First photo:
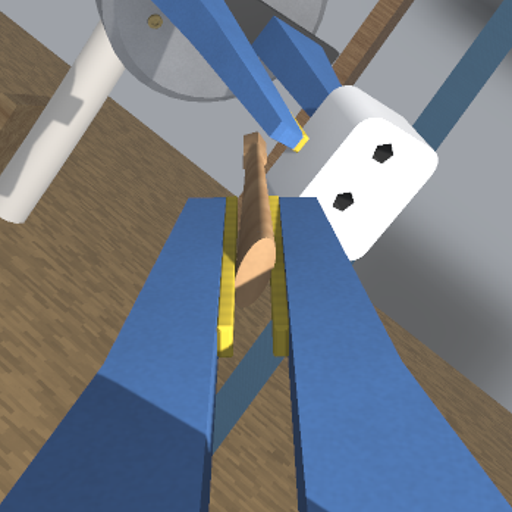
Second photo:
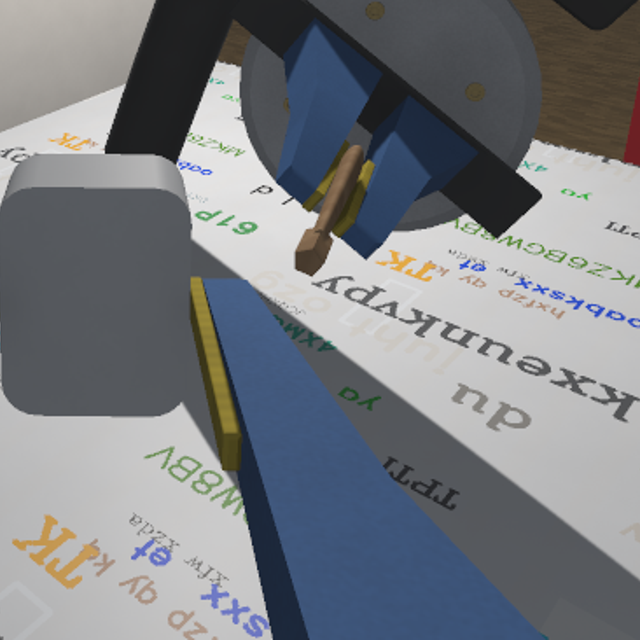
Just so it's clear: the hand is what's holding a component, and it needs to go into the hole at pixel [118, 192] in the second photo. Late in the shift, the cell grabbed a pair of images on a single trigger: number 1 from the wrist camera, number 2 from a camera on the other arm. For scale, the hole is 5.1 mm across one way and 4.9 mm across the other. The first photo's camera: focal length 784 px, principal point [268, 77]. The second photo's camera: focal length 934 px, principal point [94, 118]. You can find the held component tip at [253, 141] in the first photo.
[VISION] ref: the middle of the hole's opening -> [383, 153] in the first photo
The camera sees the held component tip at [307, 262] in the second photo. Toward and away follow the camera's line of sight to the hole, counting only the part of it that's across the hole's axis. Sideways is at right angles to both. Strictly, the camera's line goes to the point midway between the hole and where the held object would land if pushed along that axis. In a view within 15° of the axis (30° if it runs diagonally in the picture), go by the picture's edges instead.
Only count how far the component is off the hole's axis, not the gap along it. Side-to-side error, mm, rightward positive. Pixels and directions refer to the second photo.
24.7 mm
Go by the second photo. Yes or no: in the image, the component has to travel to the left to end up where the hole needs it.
Yes
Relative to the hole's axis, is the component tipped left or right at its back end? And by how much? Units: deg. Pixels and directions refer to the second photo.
right, 19 degrees
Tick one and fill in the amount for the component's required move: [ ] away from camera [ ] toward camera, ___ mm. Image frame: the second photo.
Toward camera, 18.9 mm
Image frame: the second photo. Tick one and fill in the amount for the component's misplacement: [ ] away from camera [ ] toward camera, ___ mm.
Away from camera, 18.9 mm
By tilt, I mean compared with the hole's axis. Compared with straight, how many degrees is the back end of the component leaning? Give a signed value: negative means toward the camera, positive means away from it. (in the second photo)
+7°
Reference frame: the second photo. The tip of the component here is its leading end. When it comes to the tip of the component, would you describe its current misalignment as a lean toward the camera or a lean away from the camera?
Toward
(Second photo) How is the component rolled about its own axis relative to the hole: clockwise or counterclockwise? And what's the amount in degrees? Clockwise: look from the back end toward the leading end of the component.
counterclockwise, 16 degrees
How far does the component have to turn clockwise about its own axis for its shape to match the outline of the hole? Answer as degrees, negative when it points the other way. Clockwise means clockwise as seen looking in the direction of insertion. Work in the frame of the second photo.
16
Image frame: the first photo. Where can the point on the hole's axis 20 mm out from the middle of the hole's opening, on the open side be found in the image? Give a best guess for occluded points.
[426, 207]
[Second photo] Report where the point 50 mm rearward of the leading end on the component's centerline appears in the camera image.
[348, 171]
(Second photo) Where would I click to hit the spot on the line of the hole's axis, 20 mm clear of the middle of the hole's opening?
[118, 153]
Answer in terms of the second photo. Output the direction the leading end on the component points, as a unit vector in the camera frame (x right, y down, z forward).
[-0.37, 0.23, -0.90]
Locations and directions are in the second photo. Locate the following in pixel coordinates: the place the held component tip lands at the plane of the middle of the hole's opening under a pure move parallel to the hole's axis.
[308, 264]
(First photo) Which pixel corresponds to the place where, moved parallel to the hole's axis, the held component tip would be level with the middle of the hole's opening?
[252, 139]
